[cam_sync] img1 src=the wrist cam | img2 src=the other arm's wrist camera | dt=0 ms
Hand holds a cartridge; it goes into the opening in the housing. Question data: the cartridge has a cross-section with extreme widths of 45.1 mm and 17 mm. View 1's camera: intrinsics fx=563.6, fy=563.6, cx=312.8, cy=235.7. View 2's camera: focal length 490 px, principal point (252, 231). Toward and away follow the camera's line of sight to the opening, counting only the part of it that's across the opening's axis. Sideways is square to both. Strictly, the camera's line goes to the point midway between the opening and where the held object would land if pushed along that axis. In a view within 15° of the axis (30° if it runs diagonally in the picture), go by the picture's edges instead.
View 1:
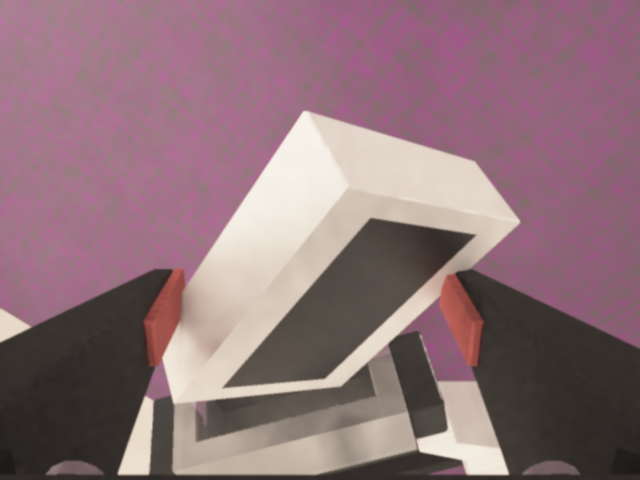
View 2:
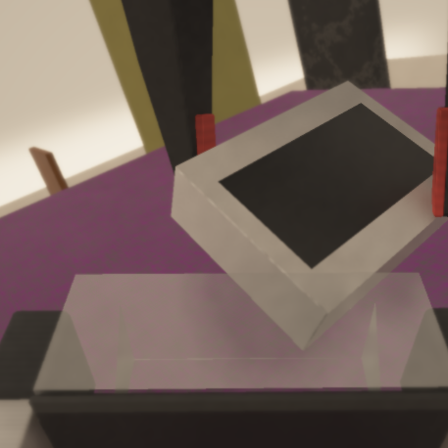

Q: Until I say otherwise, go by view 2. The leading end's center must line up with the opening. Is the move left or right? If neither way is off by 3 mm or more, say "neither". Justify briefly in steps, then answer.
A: Leading end at (238, 258), opening at (248, 329)
Gap along the axis ≈ 17.1 mm
Pushed straight in, it lands at (237, 321)
Its miss has a component of 11.1 px left
Scale that way ≈ 5.3 px/mm
Offset = 11.1 / 5.3 = 2.1 mm
Answer: neither
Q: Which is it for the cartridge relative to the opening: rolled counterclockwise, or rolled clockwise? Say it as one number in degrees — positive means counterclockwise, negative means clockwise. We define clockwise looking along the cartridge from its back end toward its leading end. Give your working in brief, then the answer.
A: Across its leading end, its midline runs from (172, 193) to (314, 334)
Matched to the opening, that would run from (172, 211) to (320, 317)
So it's rolled about 15° counterclockwise
Answer: +15
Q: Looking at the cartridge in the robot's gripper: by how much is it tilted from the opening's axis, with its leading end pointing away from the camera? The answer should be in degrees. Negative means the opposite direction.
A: +2
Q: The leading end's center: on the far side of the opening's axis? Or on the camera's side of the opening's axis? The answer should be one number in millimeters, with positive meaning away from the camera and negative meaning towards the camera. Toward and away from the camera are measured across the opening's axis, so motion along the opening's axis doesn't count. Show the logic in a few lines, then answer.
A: View 2: leading end at (238, 258), opening at (248, 329)
View 1: leading end at (254, 361), opening at (281, 385)
Let g be the gap along the axis, d the offset away from view 2's camera, and s the offset to the right in view 2
s ≈ -2.1 mm
In view 2 it looks 14.9 mm out along the axis: 0.79 g - 0.62 d - 0.01 s = 14.9
In view 1 it looks 8.0 mm out along the axis: 0.54 g + 0.8 d - 0.27 s = 8.0
Solving: g = 17.1 mm, d = -2.2 mm
Answer: -2.2
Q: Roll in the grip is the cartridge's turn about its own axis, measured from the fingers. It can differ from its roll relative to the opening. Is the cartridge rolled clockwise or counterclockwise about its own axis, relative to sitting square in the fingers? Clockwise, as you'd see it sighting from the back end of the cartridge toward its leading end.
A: counterclockwise
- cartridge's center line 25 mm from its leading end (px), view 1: (310, 298)
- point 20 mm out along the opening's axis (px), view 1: (258, 344)
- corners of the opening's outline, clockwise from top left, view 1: (197, 378), (360, 335), (375, 394), (197, 440)
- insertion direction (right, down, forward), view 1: [0.23, 0.67, 0.71]
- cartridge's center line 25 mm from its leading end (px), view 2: (313, 207)
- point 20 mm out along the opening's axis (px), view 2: (247, 256)
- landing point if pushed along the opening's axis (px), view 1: (274, 395)
